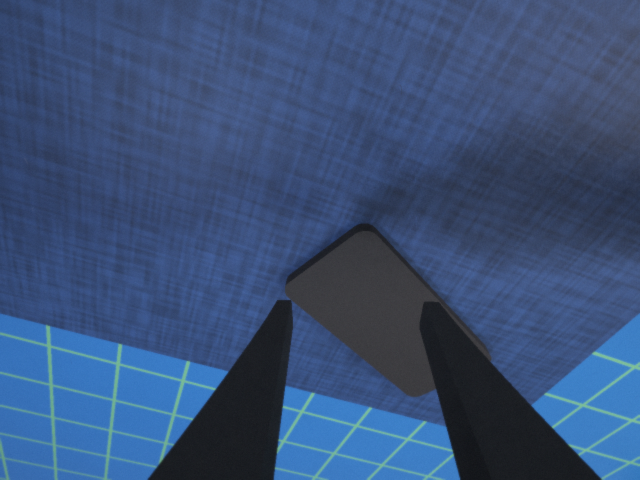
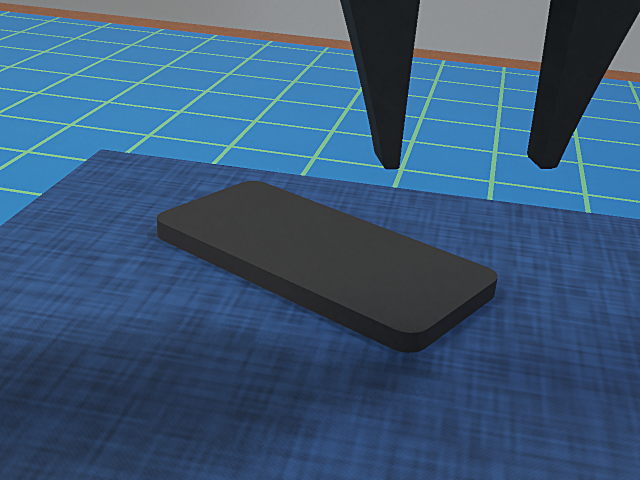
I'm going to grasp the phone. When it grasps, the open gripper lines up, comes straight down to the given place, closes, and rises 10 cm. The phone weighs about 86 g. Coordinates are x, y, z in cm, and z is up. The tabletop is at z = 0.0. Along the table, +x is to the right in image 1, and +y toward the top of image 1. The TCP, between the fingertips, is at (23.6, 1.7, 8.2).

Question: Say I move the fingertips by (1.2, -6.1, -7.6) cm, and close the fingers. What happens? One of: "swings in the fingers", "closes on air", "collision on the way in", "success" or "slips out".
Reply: collision on the way in

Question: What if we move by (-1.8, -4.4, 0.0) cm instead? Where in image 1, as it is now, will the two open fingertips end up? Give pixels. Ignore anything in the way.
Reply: (258, 379) and (368, 381)

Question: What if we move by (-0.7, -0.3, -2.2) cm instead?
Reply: (282, 283) and (394, 284)
